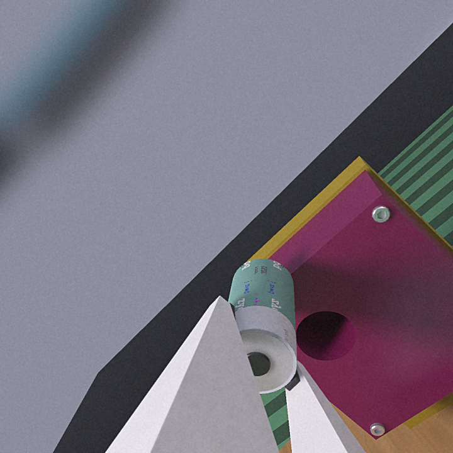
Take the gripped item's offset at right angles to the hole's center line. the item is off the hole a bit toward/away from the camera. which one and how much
toward, 29.2 mm
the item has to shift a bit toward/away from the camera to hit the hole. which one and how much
away, 29.2 mm
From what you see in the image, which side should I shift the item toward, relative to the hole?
The right
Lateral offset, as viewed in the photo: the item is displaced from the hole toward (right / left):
Left
